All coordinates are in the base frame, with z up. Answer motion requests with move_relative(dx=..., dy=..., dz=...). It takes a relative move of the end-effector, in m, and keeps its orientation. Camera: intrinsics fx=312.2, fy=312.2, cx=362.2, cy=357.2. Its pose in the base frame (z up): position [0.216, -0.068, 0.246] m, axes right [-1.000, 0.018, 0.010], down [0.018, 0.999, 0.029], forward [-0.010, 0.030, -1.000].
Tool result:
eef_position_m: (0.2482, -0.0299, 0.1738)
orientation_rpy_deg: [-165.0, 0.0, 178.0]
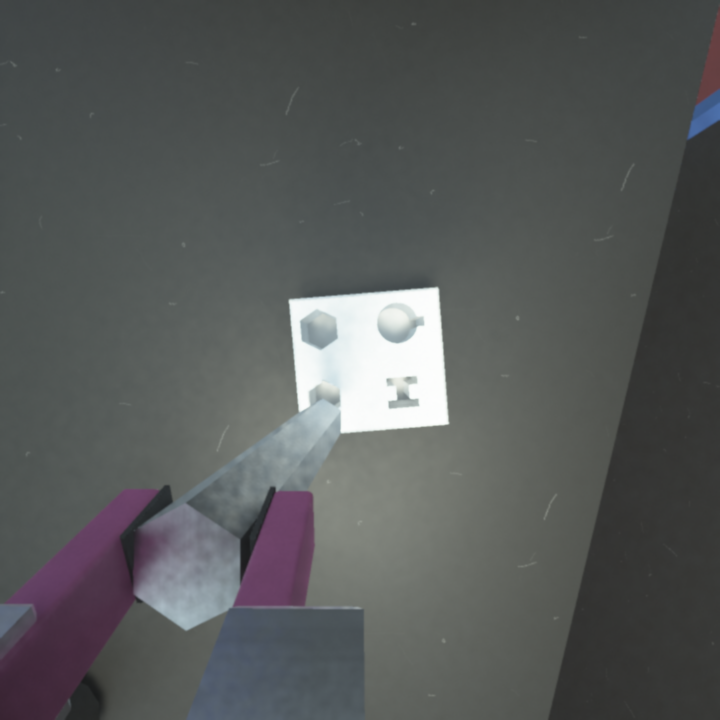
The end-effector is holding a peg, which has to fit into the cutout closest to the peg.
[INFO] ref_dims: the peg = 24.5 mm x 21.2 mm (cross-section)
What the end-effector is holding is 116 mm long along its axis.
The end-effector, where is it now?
(0.2482, -0.0299, 0.1738)

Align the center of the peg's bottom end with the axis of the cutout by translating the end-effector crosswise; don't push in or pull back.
move_relative(dx=0.0033, dy=-0.0052, dz=0.0000)

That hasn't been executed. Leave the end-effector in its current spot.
move_relative(dx=0.0000, dy=0.0000, dz=0.0000)
